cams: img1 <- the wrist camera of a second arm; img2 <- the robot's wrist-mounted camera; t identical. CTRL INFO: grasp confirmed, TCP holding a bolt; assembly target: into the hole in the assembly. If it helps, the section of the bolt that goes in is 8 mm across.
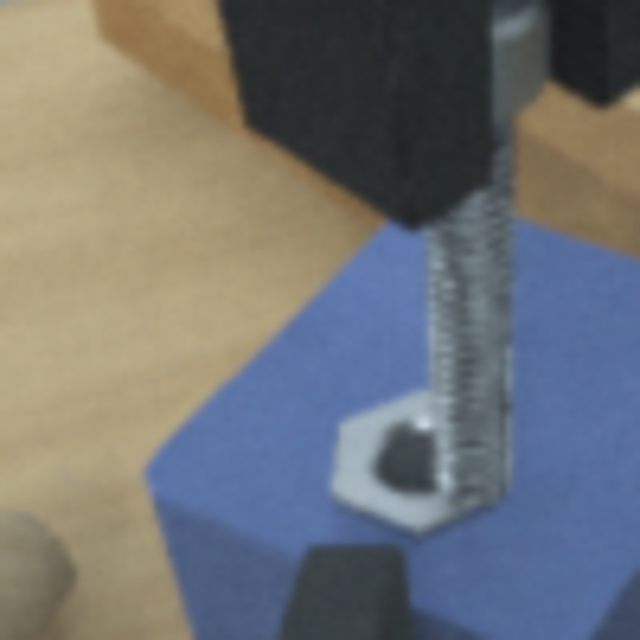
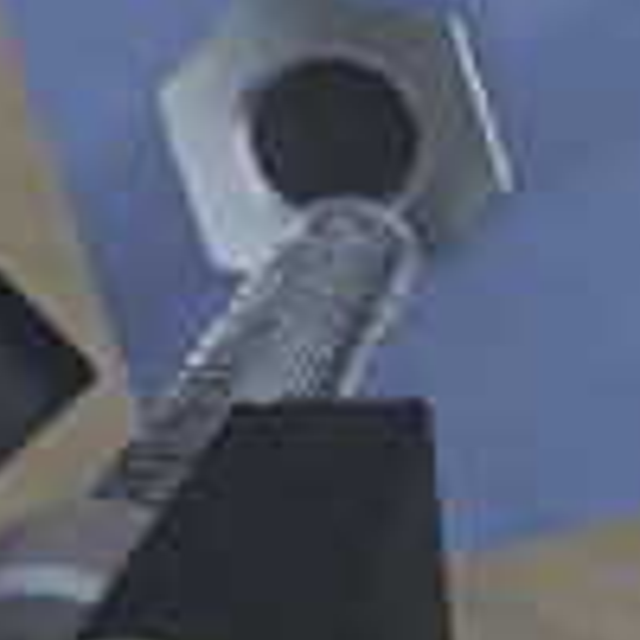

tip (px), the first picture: (472, 481)
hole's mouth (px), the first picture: (421, 456)
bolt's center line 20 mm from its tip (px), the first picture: (470, 336)
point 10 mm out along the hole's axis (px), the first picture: (413, 384)
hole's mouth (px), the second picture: (330, 142)
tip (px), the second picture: (352, 259)
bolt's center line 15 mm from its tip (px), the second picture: (286, 356)
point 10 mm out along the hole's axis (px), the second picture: (284, 190)
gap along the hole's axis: 0.3 mm
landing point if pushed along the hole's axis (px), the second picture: (353, 257)
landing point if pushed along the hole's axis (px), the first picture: (473, 483)
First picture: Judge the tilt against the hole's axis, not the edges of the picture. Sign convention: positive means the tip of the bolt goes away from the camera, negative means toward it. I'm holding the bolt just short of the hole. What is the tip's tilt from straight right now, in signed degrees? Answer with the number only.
2
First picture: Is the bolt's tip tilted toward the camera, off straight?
No.
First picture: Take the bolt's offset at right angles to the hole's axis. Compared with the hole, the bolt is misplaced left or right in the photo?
Right
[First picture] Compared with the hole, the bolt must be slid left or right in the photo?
Left
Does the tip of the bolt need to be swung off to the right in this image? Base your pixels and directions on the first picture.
Yes.
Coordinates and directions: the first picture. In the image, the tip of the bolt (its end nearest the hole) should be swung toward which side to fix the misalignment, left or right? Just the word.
right
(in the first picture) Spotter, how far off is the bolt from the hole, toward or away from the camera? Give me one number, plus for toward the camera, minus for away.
+4.5 mm
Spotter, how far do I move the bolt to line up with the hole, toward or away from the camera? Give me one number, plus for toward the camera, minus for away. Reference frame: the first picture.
-4.5 mm
